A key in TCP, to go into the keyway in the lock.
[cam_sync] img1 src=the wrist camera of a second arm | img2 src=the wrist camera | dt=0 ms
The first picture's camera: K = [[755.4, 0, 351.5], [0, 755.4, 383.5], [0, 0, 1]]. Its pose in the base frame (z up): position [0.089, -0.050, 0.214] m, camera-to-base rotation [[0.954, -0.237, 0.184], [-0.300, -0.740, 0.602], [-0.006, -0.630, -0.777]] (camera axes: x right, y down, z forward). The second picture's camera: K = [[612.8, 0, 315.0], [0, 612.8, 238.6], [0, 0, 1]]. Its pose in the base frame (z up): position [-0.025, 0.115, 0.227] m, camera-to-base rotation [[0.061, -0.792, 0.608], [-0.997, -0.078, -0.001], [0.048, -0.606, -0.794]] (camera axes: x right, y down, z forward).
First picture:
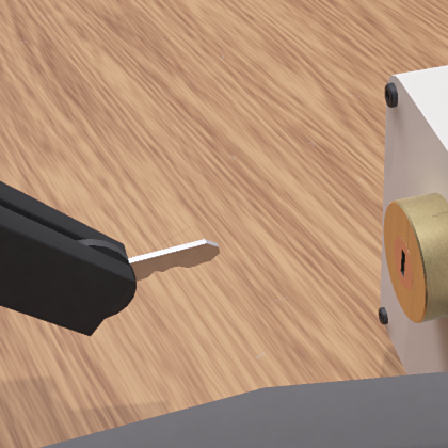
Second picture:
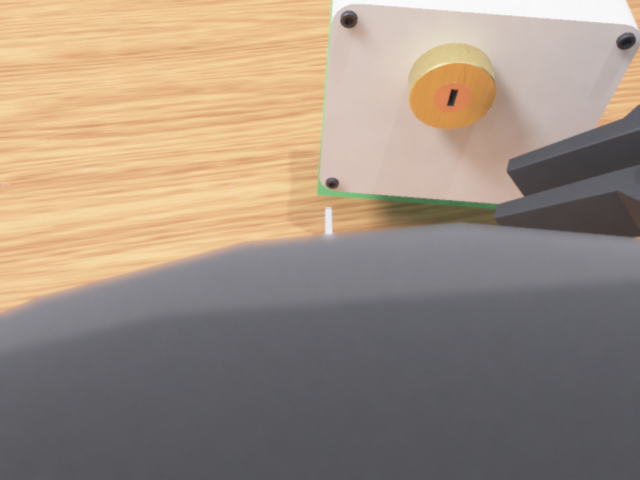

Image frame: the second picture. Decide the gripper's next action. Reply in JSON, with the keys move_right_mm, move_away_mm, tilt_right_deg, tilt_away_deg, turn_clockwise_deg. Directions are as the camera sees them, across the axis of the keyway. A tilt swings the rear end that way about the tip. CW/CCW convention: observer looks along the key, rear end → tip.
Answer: {"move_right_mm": 41.0, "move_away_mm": -10.6, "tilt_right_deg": -3, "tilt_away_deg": -1, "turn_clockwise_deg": 3}
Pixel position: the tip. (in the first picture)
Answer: (218, 248)
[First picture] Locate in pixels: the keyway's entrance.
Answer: (403, 263)
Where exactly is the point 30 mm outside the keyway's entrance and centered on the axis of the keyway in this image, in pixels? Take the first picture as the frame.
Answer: (277, 291)
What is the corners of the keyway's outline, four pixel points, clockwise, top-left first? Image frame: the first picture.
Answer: (402, 248), (405, 254), (404, 278), (400, 271)
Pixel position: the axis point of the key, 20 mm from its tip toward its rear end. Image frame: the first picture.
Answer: (145, 267)
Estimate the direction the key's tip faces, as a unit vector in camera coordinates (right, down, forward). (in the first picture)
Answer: [0.93, -0.29, 0.21]
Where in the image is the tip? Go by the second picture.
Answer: (328, 208)
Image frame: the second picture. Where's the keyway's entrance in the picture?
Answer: (452, 97)
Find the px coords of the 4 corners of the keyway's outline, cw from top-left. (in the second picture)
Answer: (451, 88), (458, 89), (453, 106), (446, 106)
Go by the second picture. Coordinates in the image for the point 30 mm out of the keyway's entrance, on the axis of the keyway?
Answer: (459, 161)
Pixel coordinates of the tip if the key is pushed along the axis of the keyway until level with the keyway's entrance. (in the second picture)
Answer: (333, 127)
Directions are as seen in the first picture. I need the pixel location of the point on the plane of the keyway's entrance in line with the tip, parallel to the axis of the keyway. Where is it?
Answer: (353, 220)
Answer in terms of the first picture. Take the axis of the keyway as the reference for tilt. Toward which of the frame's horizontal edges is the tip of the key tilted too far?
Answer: Toward the top edge
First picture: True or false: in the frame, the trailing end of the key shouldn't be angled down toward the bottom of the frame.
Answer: True
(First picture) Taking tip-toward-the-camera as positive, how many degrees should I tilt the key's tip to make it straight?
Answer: 2 degrees
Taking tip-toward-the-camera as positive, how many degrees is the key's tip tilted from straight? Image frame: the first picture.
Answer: -2 degrees
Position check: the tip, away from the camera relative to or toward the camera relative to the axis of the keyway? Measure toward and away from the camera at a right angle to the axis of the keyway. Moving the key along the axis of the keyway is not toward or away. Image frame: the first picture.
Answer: Away
